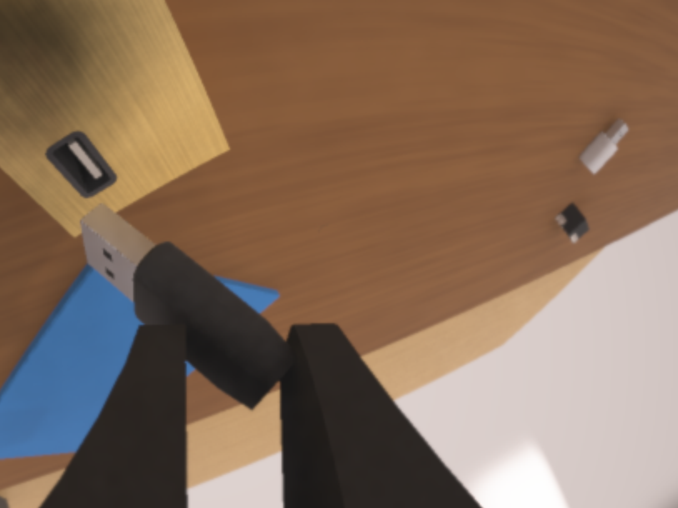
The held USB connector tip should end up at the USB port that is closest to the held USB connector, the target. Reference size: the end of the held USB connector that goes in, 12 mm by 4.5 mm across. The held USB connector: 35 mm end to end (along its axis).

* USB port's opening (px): (82, 166)
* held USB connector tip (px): (93, 233)
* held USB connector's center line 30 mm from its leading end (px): (245, 361)
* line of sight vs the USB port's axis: 40.4 degrees
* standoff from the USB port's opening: 15.0 mm
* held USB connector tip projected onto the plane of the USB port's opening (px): (72, 173)

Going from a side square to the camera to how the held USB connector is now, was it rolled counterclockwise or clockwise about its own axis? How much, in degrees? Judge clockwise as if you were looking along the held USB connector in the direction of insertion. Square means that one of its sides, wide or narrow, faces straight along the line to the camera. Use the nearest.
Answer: clockwise, 22.3 degrees

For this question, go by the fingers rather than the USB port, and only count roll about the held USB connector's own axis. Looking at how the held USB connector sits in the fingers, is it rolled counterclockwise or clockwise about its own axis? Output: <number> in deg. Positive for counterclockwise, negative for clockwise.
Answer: -7.3

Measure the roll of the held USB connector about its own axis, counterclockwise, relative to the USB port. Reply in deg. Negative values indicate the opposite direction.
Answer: -21.3

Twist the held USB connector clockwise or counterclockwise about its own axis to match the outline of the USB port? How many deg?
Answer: counterclockwise, 21.3 degrees

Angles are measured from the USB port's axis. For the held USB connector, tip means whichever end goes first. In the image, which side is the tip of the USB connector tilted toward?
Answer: Left

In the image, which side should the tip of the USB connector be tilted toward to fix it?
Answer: Right

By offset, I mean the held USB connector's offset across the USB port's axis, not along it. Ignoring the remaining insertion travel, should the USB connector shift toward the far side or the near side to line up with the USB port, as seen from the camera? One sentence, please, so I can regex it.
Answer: It should shift toward the near side.

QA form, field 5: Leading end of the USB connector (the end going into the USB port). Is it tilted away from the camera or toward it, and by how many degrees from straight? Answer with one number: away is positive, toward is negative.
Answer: -10.6°

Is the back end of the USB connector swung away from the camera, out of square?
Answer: Yes
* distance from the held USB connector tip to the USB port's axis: 2.2 mm
